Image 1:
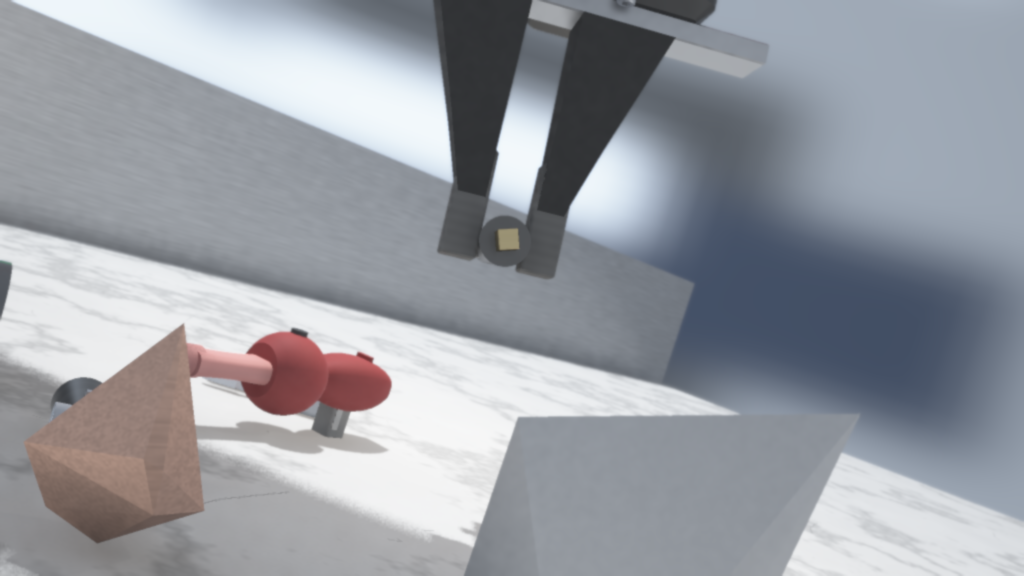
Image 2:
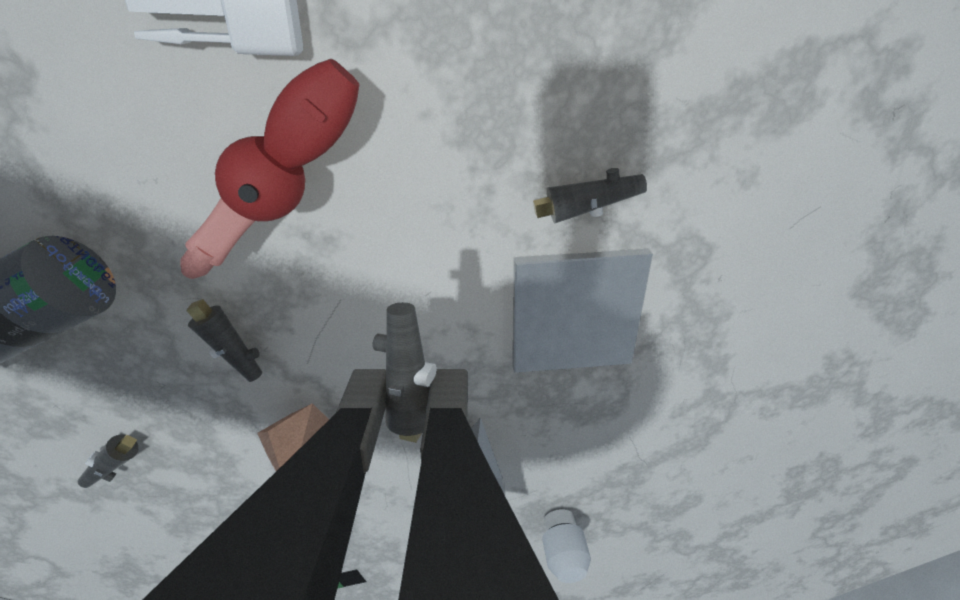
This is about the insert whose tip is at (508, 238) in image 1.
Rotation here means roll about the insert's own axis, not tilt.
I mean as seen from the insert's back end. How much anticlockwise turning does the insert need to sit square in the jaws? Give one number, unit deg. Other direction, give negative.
17
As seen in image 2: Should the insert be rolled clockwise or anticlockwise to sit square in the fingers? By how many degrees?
anticlockwise, 17 deg
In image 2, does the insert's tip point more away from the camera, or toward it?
away
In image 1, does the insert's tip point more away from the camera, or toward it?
toward
